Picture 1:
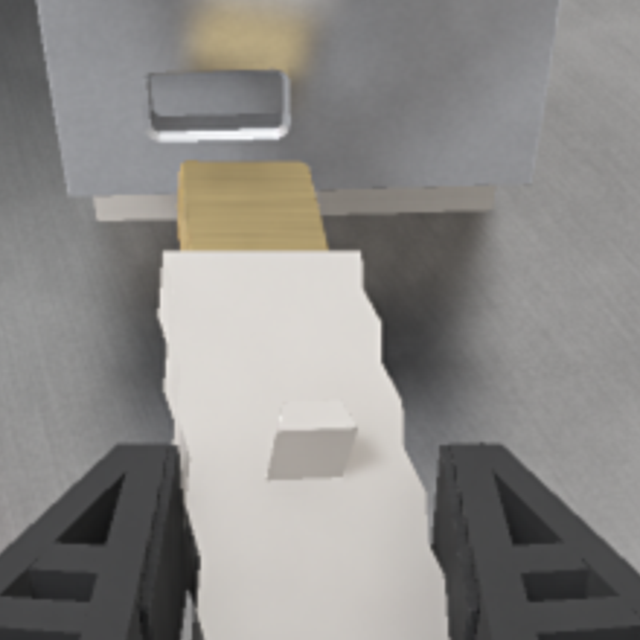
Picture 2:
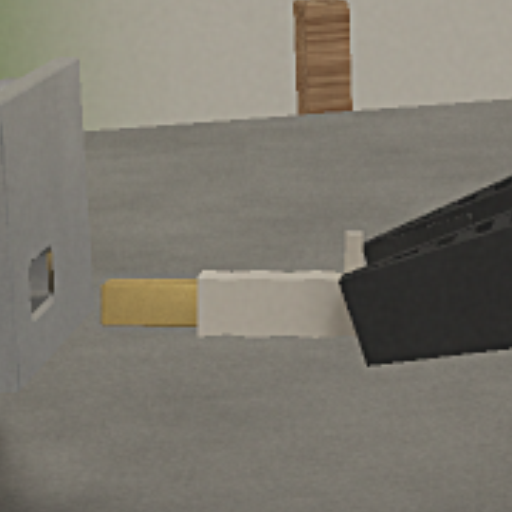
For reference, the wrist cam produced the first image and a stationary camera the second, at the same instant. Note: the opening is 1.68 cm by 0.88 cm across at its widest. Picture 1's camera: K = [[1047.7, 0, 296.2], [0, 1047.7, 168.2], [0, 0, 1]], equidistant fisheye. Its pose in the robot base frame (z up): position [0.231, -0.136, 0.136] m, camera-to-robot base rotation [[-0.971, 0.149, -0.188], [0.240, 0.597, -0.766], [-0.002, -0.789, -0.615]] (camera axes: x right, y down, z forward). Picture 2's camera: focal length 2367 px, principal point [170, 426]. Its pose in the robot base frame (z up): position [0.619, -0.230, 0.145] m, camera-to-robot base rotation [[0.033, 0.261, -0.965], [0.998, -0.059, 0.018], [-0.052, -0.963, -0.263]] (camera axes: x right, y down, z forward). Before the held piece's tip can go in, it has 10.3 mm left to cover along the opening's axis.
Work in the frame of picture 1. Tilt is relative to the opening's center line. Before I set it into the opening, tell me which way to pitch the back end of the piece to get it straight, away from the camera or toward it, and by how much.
Toward the camera by 2.3°
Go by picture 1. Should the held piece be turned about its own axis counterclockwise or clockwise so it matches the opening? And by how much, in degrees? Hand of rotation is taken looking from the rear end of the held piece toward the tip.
counterclockwise, 8.0°
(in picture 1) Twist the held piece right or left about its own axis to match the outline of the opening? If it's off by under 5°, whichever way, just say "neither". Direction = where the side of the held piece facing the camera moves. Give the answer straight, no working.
left
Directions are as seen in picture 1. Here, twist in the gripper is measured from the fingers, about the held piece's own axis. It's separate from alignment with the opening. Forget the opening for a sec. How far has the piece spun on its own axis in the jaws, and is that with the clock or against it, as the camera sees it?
8.6 degrees with the clock
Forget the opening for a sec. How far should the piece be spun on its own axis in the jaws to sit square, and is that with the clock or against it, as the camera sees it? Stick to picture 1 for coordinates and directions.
8.6 degrees against the clock
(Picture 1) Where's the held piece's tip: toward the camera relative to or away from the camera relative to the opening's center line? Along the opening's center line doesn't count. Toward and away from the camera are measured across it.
away
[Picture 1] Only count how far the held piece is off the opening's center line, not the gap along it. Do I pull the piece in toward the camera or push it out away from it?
Pull it in toward the camera, 4.0 mm.
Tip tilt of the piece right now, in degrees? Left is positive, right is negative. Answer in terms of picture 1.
+6.2°
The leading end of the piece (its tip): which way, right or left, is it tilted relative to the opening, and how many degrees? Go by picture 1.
Left, 6.2°
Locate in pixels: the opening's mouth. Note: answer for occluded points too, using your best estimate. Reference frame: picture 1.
[215, 105]
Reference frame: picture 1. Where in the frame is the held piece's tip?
[241, 183]
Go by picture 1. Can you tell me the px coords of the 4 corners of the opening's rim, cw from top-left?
[145, 78], [283, 74], [283, 132], [151, 136]
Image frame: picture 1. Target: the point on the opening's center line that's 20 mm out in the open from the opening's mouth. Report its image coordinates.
[211, 209]
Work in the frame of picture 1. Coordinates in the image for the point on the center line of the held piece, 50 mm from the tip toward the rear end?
[305, 559]
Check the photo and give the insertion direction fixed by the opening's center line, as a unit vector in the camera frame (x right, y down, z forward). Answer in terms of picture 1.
[-0.04, -0.61, 0.79]
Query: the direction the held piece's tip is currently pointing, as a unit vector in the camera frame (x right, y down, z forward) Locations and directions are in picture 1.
[-0.15, -0.64, 0.75]
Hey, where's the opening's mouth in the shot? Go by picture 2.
[41, 283]
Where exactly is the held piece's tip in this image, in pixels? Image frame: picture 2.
[105, 301]
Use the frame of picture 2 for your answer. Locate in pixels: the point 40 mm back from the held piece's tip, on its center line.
[334, 303]
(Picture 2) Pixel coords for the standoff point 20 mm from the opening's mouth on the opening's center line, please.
[155, 281]
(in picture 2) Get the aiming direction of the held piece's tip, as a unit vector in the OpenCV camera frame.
[-1.00, -0.01, 0.06]
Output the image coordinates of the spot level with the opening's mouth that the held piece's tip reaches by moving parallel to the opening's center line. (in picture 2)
[47, 302]
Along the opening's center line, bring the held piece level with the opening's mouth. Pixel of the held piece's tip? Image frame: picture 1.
[241, 132]
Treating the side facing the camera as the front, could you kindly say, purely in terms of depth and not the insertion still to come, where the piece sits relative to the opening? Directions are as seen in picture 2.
Behind it
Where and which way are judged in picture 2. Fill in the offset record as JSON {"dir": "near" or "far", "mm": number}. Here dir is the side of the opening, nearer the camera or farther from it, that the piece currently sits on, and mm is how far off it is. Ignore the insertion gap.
{"dir": "far", "mm": 3.9}
